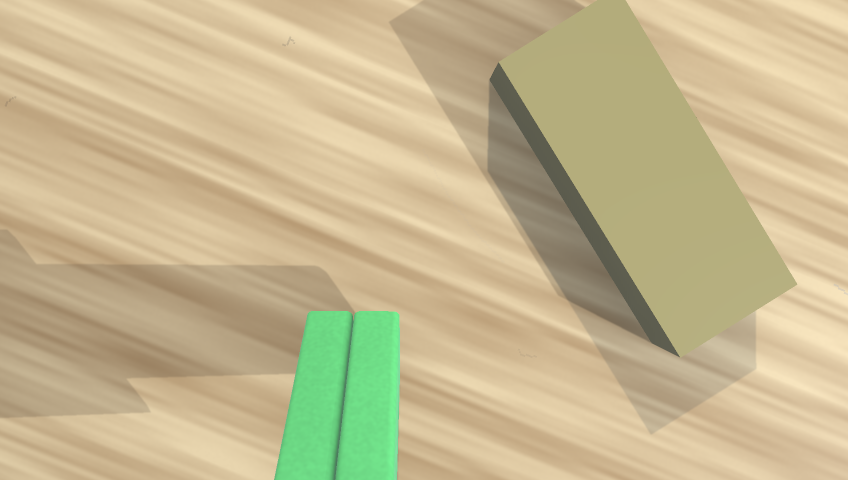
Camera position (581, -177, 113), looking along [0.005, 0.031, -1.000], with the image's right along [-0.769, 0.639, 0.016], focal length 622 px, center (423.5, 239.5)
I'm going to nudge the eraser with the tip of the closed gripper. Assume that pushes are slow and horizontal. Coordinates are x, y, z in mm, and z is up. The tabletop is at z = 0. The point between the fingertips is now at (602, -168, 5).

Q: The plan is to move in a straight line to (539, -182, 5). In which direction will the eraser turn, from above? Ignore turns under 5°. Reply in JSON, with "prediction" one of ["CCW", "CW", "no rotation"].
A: {"prediction": "CW"}

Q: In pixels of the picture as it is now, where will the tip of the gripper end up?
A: (582, 48)
